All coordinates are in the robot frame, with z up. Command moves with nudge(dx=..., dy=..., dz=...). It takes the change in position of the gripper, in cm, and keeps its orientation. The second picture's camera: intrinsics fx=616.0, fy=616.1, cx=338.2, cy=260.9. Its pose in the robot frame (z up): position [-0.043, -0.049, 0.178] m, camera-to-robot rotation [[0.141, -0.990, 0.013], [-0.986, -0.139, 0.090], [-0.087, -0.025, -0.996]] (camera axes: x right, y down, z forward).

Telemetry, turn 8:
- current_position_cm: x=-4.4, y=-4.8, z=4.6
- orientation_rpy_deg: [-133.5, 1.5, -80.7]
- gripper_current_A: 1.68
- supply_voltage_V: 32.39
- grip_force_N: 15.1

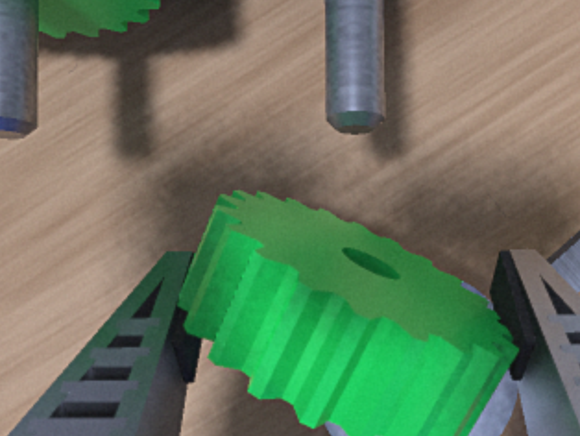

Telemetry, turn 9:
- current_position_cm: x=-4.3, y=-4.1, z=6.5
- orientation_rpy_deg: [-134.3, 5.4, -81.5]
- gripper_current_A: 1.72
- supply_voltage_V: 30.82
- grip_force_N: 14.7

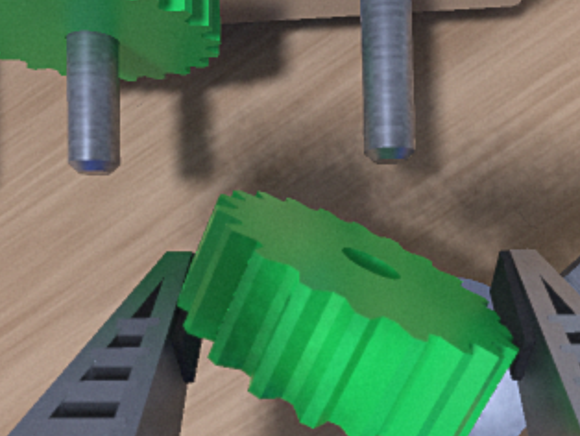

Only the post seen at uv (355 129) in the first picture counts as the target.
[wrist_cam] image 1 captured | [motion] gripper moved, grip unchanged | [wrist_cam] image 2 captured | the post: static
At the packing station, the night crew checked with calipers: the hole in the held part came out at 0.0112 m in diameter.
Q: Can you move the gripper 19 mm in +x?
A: nudge(dx=1.9, dy=0.0, dz=0.0)
